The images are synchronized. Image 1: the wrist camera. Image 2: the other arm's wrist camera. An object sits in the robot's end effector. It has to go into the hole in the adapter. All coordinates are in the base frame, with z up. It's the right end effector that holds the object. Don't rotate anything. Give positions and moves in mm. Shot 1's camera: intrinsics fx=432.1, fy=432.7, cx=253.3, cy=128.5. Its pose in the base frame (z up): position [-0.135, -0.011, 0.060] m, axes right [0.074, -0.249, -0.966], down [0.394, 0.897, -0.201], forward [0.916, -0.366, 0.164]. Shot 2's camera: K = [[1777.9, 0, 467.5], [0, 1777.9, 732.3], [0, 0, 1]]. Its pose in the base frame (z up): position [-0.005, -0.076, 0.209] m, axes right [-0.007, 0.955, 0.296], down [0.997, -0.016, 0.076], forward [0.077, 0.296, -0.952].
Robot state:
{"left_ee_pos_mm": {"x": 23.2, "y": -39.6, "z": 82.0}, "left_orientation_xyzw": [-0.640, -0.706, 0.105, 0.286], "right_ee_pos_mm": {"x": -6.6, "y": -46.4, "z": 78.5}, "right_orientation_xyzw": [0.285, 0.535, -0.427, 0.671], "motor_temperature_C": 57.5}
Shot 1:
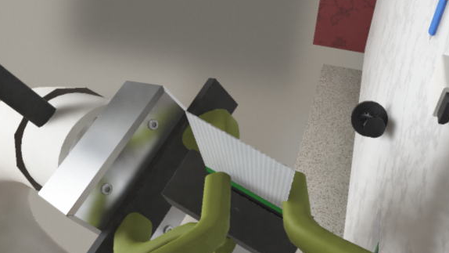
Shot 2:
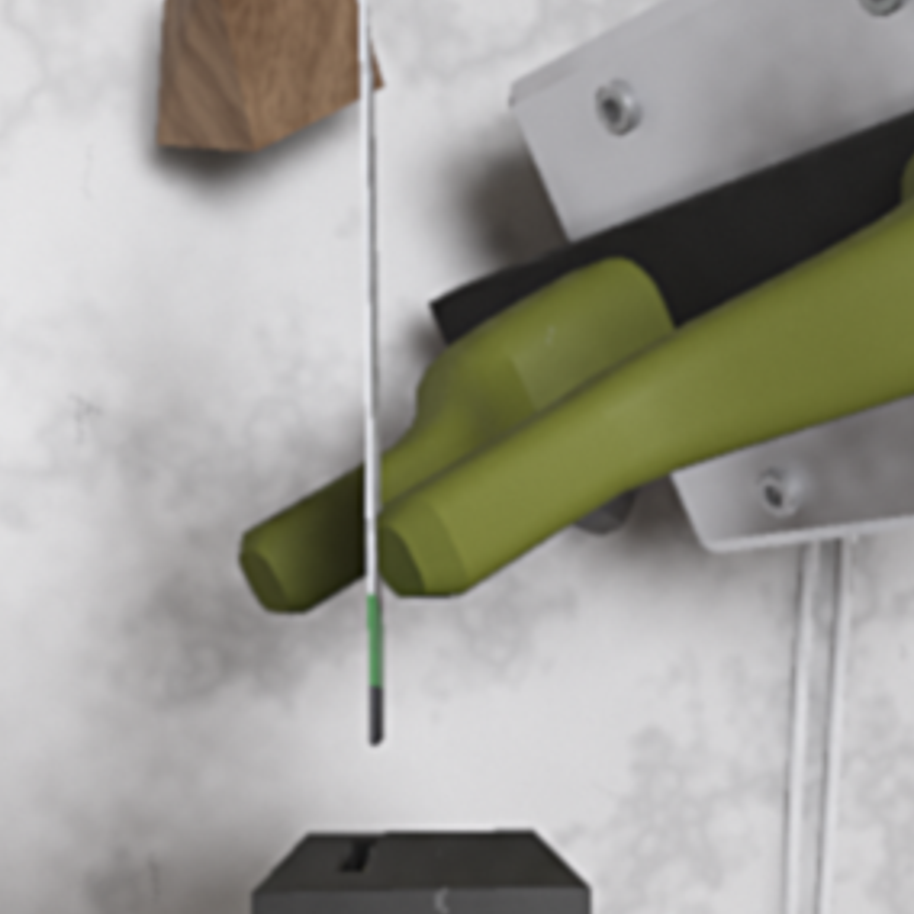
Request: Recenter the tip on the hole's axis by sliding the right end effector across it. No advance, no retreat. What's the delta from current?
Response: {"x": 0.0, "y": -1.7, "z": 0.2}
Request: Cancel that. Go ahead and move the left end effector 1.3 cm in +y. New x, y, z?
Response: {"x": 23.2, "y": -26.6, "z": 82.0}
